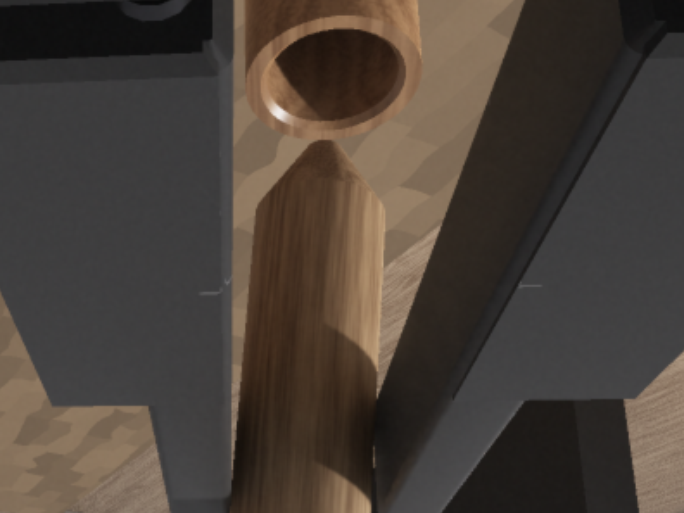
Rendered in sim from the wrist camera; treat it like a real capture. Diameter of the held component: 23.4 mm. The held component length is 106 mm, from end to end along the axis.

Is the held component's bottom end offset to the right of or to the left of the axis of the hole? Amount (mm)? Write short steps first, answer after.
Leading end at (324, 150), hole at (332, 83)
Gap along the axis ≈ 12.1 mm
Pushed straight in, it lands at (322, 96)
Its miss has a component of 11.1 px to the left
Scale that way ≈ 5.46 px/mm
Offset = 11.1 / 5.46 = 2.0 mm
Answer: 2.0 mm left
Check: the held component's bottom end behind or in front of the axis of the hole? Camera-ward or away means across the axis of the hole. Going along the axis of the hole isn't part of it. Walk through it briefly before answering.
Leading end at (324, 150), hole at (332, 83)
Gap along the axis ≈ 12.1 mm
Pushed straight in, it lands at (322, 96)
Its miss has a component of 12.3 px away from the viewer
Scale that way ≈ 3.72 px/mm
Offset = 12.3 / 3.72 = 3.3 mm
Answer: Behind
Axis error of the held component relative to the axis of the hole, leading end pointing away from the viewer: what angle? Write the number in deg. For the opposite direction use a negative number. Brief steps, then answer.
Leading end at (324, 150)
50 mm back along its center line: (306, 401)
If it were straight, that would be at (334, 398)
The difference has a component of 2.7 px away from the viewer
At about 2.37 px/mm, that's 2.7 / 2.37 = 1.1 mm
Its back end leans asin(1.1 / 50) = 1° that way, so its leading end points toward the viewer
Answer: -1
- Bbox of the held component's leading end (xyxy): [306, 139, 341, 161]
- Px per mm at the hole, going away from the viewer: 3.8
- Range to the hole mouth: 20.4 cm
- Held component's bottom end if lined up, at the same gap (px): (334, 137)
